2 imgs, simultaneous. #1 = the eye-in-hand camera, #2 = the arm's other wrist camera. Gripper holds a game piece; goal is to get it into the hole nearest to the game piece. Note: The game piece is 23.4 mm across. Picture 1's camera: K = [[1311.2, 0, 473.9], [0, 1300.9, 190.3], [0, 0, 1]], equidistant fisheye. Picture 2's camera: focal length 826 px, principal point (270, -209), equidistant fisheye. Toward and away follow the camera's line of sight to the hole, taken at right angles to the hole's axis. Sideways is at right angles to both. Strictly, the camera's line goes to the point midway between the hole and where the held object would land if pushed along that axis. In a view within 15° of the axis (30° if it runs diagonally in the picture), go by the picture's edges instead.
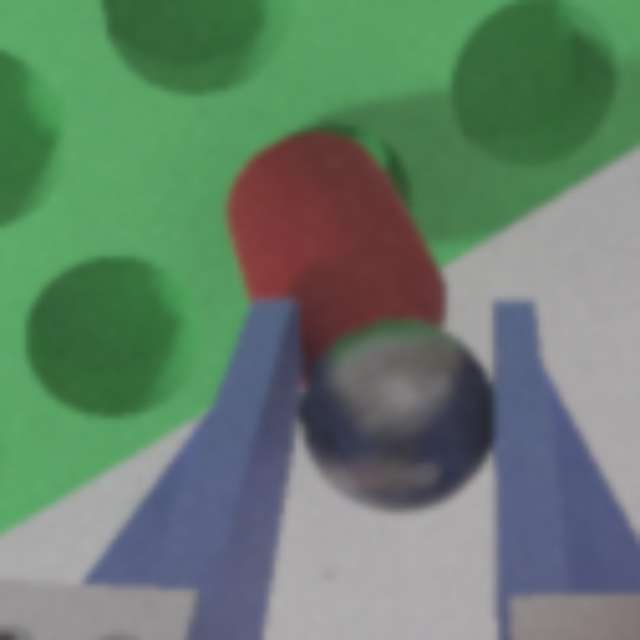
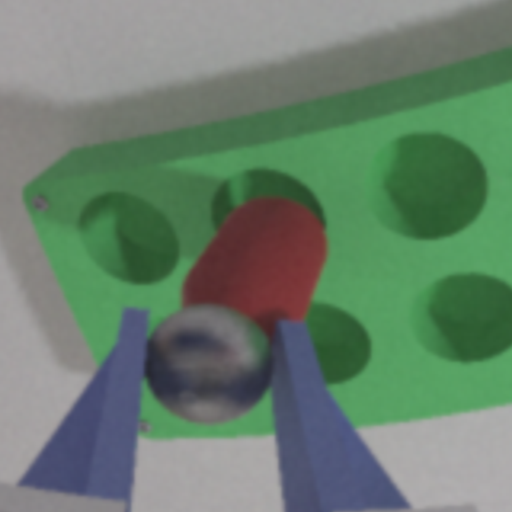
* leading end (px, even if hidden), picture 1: (309, 207)
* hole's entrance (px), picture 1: (325, 210)
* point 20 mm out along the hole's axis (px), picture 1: (359, 263)
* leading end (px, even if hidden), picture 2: (274, 243)
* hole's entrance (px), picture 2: (267, 220)
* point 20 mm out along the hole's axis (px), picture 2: (241, 265)
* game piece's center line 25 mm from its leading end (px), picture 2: (246, 295)
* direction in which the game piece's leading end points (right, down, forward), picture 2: [0.22, 0.11, 0.97]
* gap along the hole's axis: 4.8 mm
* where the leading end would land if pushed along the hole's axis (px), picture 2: (280, 233)
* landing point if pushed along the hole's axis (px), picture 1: (301, 195)
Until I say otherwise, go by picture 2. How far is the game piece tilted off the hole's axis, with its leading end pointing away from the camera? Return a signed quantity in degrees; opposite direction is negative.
6
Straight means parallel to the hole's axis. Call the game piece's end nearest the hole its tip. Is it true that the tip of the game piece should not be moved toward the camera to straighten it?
No
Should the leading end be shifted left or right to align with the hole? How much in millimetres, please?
left, 3.9 mm
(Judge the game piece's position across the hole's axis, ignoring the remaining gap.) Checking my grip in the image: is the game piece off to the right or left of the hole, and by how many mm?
Right, 3.9 mm
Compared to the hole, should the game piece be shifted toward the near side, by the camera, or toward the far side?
Toward the near side, 1.7 mm.
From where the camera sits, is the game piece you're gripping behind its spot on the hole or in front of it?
Behind
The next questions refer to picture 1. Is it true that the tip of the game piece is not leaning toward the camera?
No
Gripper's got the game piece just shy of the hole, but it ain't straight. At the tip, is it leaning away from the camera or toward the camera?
Toward
